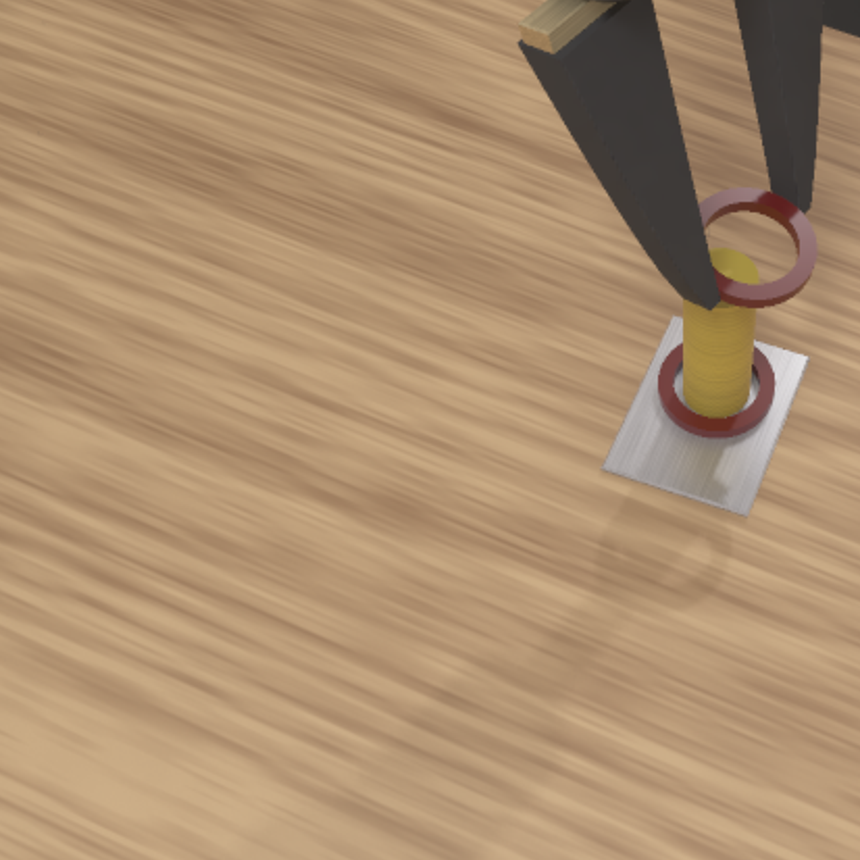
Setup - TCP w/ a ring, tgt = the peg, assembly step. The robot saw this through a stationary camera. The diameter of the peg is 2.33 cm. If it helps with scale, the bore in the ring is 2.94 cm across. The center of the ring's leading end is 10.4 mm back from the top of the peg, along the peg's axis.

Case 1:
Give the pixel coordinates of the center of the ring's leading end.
(748, 251)
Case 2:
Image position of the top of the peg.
(721, 277)
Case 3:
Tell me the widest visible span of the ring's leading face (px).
133 px
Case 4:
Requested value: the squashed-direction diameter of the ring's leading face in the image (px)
109 px
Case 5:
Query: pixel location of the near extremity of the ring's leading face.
(745, 308)
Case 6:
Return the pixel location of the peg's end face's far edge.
(722, 247)
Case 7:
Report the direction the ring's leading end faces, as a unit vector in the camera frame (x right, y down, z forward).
[-0.15, 0.44, 0.88]
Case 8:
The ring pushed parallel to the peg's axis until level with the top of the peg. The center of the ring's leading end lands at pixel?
(747, 273)
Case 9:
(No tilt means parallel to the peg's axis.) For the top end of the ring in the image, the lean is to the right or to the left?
right
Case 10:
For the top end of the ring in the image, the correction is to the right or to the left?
left
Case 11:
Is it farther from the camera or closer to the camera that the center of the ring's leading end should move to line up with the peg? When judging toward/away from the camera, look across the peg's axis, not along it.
Closer
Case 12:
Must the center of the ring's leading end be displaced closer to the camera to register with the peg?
Yes
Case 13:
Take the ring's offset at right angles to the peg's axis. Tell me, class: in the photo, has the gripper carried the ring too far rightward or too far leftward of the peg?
It has carried it too far rightward.
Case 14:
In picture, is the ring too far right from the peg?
Yes
